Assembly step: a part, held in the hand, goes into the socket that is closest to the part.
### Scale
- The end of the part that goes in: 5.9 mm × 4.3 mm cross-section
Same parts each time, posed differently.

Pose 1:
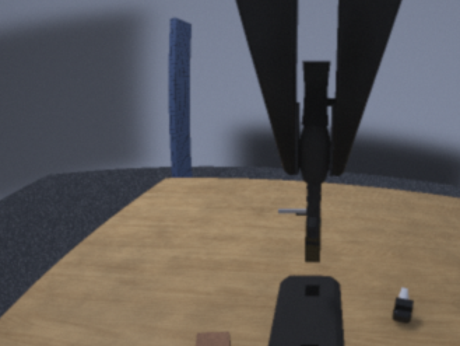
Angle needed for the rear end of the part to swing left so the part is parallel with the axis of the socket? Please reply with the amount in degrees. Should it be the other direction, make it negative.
0

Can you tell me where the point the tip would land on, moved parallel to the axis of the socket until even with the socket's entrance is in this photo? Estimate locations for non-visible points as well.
[312, 290]

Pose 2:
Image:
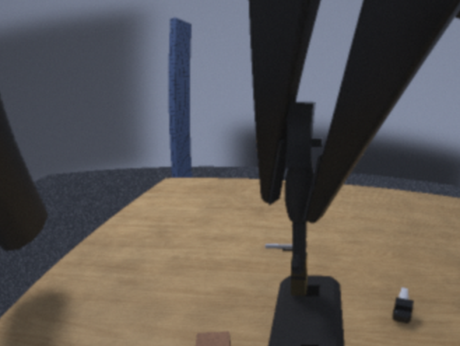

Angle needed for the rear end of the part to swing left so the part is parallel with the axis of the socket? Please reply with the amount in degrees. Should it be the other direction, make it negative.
0

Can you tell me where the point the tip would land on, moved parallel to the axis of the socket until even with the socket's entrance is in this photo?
[299, 293]

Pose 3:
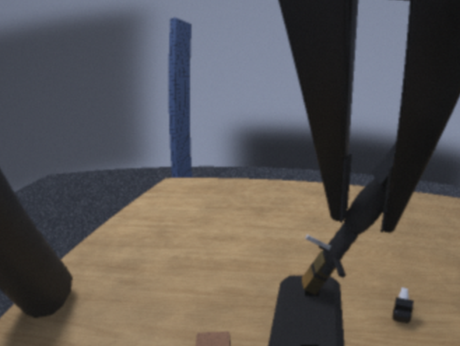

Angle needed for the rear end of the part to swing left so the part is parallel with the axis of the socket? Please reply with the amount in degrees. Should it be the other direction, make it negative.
32

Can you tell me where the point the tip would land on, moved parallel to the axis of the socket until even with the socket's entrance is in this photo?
[308, 290]

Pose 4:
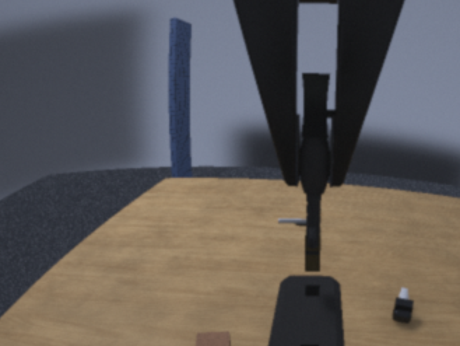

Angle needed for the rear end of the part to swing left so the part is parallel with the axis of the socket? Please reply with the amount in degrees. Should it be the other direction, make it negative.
0

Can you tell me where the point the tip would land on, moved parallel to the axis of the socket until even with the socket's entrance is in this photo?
[312, 290]

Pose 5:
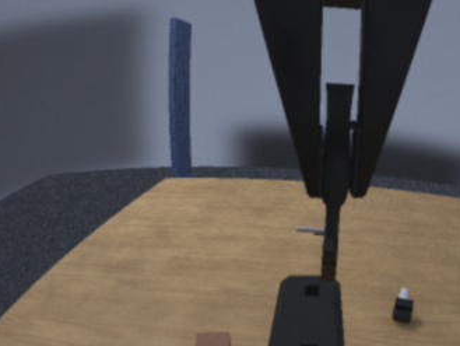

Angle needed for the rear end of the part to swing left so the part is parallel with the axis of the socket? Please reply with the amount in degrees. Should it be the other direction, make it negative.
1

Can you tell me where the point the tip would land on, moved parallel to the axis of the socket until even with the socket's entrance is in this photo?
[327, 293]

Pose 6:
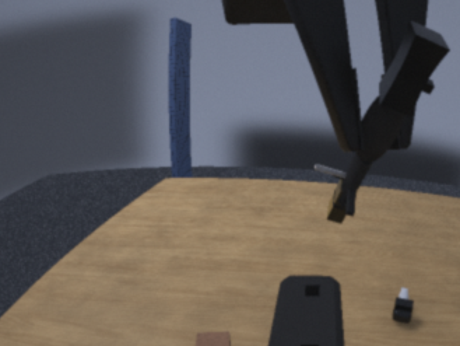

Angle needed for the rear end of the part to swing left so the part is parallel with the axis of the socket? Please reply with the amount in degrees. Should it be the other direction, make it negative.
16

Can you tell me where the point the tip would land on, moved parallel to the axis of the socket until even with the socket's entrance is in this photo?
[331, 290]

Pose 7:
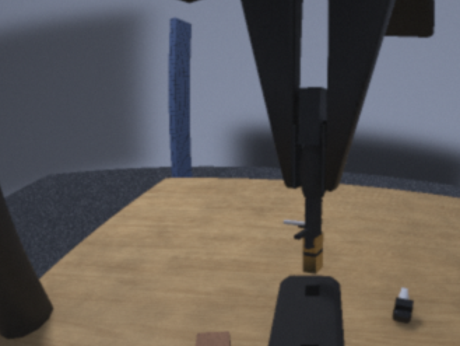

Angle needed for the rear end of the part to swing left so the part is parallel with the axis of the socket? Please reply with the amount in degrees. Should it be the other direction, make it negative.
0

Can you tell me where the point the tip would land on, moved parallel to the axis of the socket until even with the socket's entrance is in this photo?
[312, 283]

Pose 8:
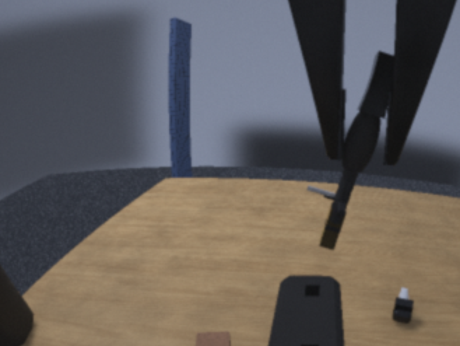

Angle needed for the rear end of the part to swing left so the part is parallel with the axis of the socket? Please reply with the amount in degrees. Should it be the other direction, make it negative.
15

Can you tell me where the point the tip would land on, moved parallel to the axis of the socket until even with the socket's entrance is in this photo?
[324, 290]
